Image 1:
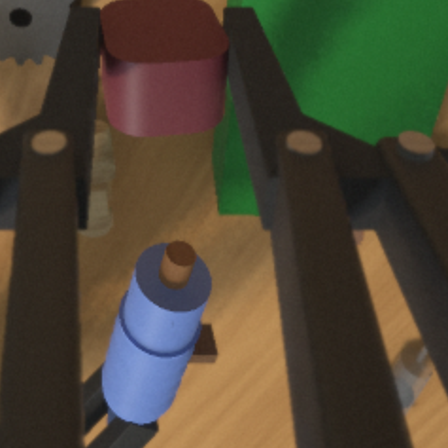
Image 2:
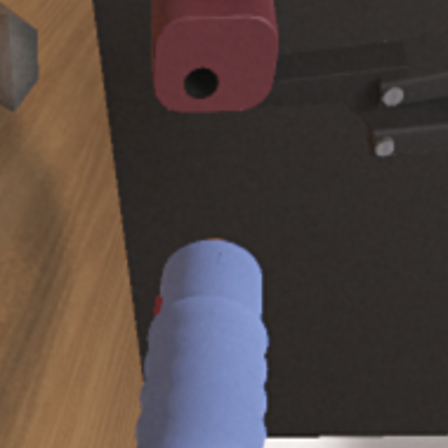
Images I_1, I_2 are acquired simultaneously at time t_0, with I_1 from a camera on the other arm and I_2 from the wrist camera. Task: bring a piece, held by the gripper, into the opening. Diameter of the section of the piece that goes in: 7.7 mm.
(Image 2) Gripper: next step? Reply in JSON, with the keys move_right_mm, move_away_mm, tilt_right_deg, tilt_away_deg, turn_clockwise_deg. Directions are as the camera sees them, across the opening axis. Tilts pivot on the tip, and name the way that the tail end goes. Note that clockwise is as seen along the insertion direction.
{"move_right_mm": 0.0, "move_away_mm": -2.3, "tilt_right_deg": 5, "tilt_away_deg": 10, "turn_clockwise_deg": 0}
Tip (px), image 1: (181, 253)
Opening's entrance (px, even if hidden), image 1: (176, 86)
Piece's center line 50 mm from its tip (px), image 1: (143, 368)
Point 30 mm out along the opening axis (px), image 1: (173, 197)
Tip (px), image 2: (213, 253)
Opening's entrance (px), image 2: (201, 83)
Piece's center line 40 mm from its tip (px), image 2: (202, 400)
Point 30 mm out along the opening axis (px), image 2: (208, 180)
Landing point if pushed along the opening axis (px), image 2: (201, 92)
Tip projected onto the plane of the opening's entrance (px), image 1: (187, 86)
